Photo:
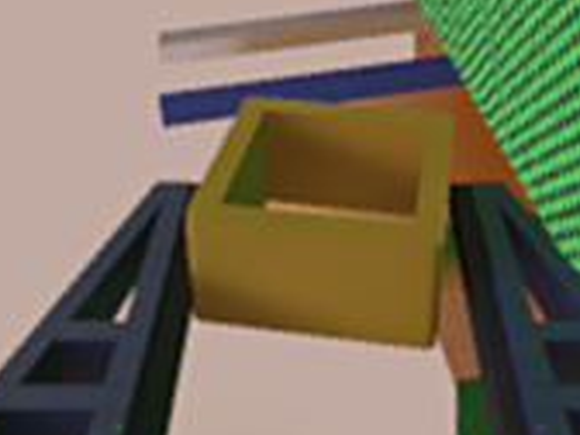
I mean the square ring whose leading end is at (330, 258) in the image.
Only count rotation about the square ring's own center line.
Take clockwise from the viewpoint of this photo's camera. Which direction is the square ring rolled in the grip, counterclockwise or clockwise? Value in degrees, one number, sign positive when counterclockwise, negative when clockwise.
-9
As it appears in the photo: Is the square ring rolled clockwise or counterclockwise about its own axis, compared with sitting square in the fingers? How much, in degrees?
Clockwise, 9°
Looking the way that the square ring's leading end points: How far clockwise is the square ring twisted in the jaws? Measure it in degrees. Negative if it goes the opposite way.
9
